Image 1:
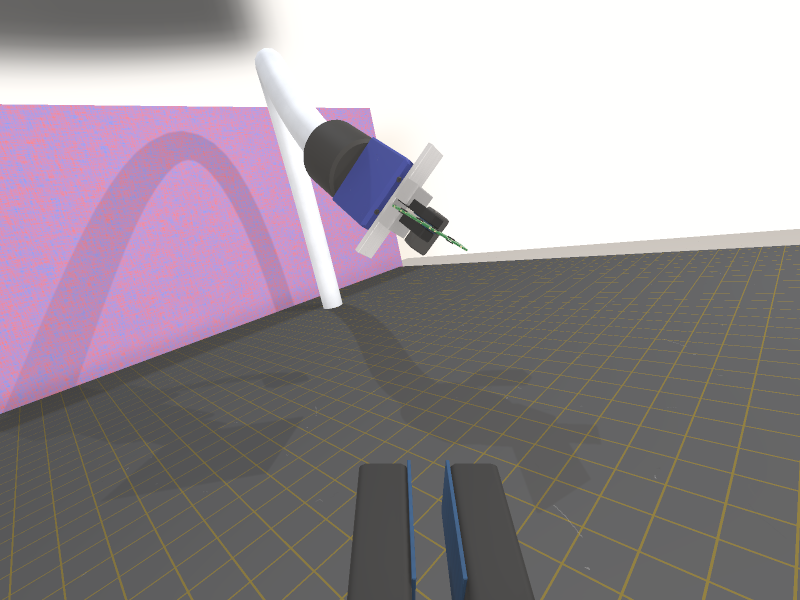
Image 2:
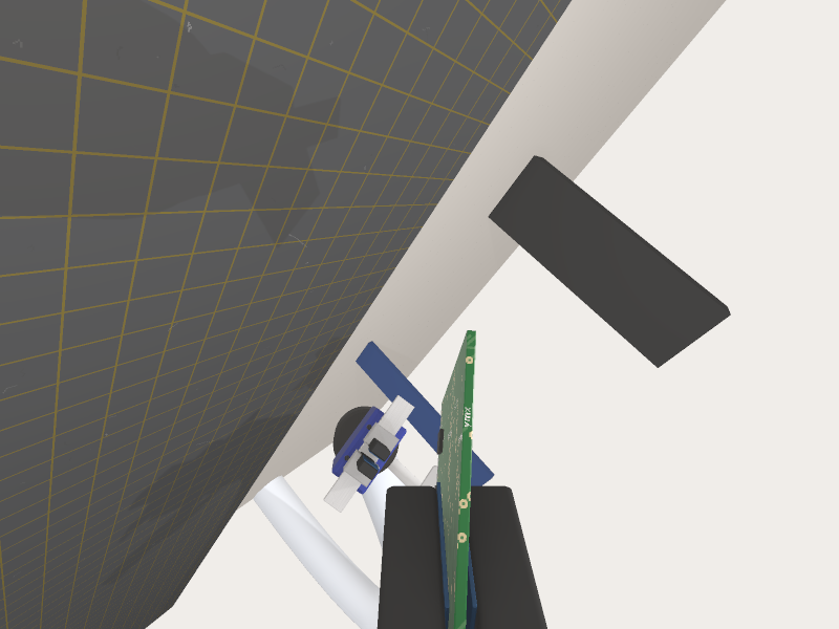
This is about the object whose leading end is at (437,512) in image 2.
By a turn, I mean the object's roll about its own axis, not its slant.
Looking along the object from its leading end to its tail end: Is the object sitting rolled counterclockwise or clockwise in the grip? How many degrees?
counterclockwise, 5°
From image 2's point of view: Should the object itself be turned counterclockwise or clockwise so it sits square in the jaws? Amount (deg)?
counterclockwise, 5°
